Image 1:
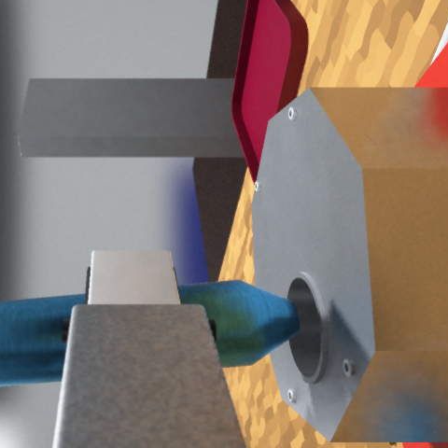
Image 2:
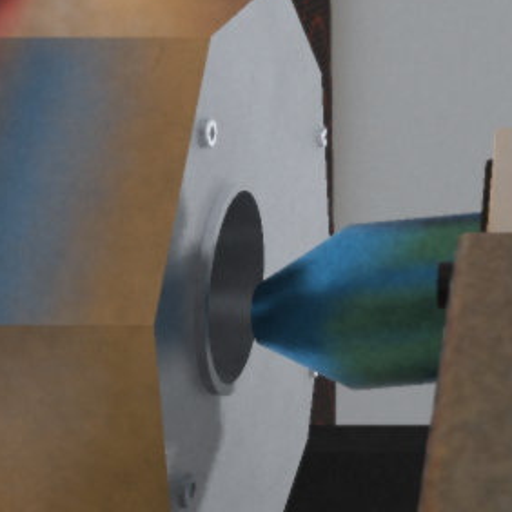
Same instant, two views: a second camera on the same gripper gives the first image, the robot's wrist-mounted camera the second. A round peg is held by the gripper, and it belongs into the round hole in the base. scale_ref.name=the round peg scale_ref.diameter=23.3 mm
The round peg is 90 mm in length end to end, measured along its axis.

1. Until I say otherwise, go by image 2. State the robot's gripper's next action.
Swing the round peg's tail end 5° down in the image and 4° away from the camera, pivoting on its tip. Move the round peg 4.1 mm up in the image and 2.0 mm toward the camera. Then push it straight in.
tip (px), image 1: (294, 317)
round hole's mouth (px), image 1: (301, 326)
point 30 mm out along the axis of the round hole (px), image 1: (196, 326)
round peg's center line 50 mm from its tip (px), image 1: (116, 332)
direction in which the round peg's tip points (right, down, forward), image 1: [0.99, -0.10, -0.05]
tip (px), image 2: (261, 313)
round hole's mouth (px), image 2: (238, 284)
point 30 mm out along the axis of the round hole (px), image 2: (442, 284)
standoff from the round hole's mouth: 3.1 mm
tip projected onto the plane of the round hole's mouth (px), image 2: (240, 313)
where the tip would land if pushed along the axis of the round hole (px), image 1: (305, 317)
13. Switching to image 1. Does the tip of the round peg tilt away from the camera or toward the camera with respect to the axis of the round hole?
toward
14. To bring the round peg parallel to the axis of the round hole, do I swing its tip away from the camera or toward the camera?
away
